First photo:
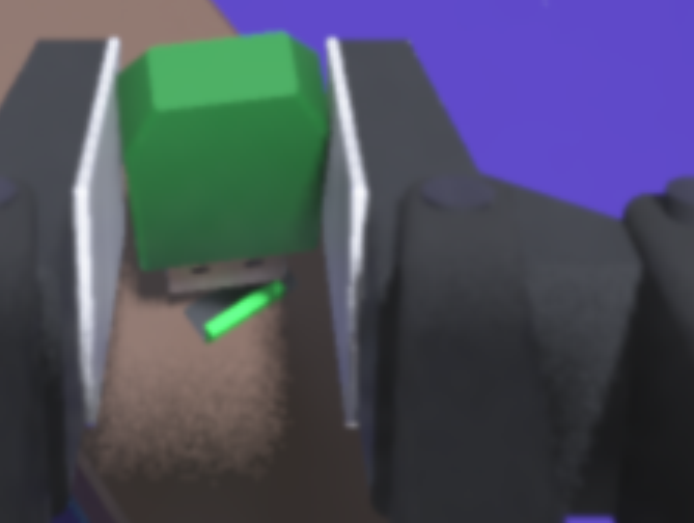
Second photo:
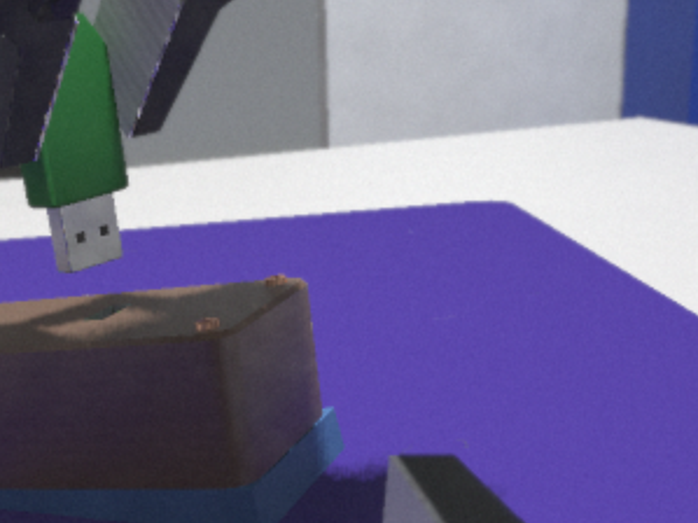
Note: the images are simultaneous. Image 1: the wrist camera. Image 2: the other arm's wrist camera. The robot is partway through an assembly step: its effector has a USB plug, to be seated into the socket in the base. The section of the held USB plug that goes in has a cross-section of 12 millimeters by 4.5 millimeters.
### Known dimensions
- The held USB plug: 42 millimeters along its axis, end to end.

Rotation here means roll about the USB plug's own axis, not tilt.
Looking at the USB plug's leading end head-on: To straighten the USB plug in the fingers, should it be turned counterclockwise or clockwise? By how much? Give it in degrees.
8 deg counterclockwise
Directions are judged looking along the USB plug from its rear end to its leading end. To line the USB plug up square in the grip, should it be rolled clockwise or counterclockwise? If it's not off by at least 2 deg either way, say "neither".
Clockwise
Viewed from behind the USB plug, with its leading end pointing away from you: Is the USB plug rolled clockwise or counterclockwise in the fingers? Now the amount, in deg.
8 deg counterclockwise
